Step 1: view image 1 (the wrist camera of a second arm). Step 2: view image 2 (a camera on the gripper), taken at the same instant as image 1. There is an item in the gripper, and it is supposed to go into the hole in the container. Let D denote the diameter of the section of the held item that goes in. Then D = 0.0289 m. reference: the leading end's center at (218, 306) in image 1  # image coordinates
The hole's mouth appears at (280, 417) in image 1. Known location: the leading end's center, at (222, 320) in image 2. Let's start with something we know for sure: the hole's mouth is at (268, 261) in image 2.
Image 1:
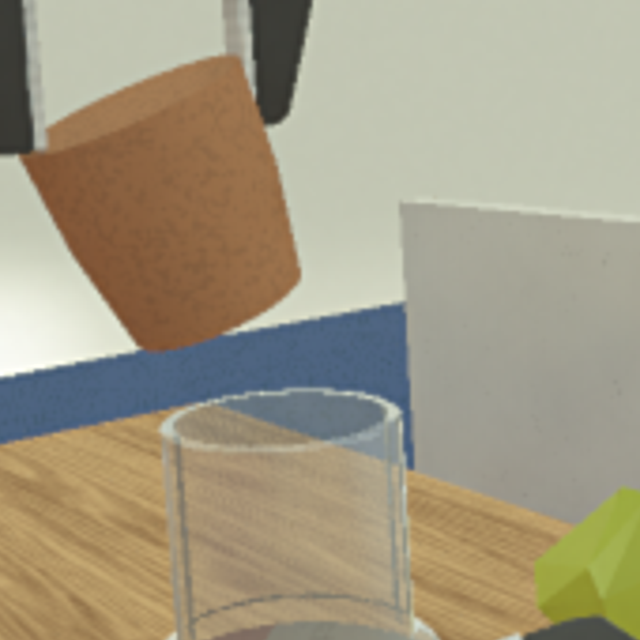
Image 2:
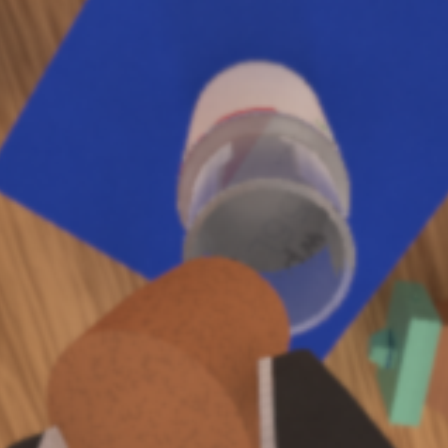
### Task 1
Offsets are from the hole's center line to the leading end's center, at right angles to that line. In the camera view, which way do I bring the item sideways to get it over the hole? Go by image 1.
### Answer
To the right
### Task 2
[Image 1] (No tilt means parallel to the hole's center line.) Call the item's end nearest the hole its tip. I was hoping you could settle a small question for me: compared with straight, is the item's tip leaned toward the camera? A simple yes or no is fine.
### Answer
No
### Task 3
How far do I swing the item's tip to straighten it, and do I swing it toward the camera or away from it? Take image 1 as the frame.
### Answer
8°, toward the camera
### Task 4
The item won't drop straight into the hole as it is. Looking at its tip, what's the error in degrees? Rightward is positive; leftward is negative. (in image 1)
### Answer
+19°
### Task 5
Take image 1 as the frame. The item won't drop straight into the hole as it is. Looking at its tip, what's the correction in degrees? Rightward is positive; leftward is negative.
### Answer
-19°
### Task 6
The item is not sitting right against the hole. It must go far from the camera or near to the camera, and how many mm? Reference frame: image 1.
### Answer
Far from the camera, by 5.1 mm.
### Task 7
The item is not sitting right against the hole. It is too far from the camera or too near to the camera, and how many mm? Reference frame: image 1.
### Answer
Too near to the camera, by 5.1 mm.
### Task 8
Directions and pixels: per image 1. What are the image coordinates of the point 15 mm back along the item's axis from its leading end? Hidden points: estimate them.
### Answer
(172, 204)
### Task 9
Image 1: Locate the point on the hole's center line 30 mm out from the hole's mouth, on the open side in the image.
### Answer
(264, 197)
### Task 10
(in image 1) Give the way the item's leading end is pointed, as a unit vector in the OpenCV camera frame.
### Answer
[0.39, 0.89, 0.24]
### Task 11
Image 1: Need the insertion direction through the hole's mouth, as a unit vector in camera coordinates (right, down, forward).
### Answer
[0.07, 0.99, 0.12]
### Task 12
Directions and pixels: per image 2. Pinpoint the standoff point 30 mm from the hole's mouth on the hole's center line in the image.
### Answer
(275, 348)
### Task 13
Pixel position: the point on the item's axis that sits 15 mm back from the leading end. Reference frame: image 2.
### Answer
(186, 372)
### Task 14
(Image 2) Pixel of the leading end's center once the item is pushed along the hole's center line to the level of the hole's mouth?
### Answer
(224, 275)
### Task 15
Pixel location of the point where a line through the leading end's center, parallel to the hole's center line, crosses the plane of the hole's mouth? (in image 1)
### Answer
(227, 430)
